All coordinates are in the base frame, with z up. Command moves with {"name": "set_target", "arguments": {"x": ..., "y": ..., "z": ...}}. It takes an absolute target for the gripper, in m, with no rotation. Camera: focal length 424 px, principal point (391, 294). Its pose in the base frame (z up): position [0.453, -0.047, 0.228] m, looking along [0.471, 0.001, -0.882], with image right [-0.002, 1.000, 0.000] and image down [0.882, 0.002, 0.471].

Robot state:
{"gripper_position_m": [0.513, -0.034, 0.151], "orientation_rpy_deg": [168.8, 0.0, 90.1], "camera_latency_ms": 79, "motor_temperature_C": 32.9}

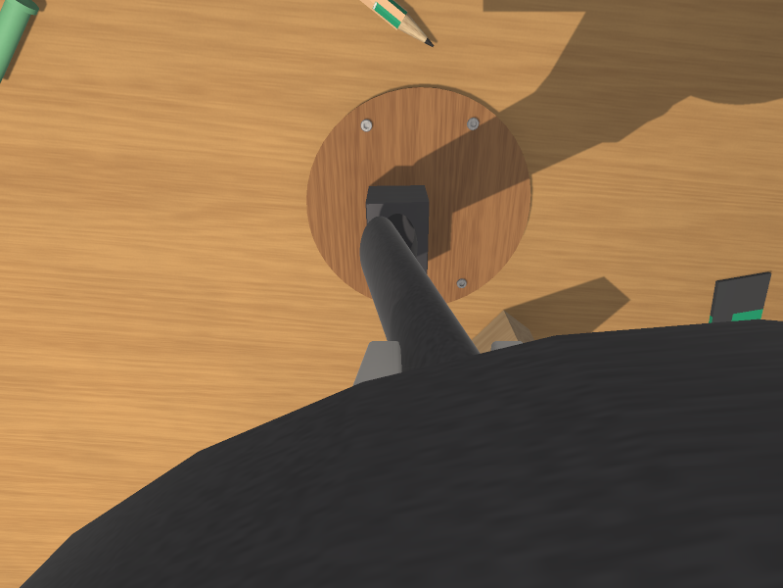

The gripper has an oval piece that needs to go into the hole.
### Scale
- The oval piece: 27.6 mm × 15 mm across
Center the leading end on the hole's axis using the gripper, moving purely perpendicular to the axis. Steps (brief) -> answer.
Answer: Now at [0.513, -0.034, 0.151]
Move by [0.003, 0.007, 0.000]
x: 0.513 + 0.003 = 0.516
y: -0.034 + 0.007 = -0.027
z: 0.151 + 0.000 = 0.151
Answer: {"name": "set_target", "arguments": {"x": 0.516, "y": -0.027, "z": 0.151}}
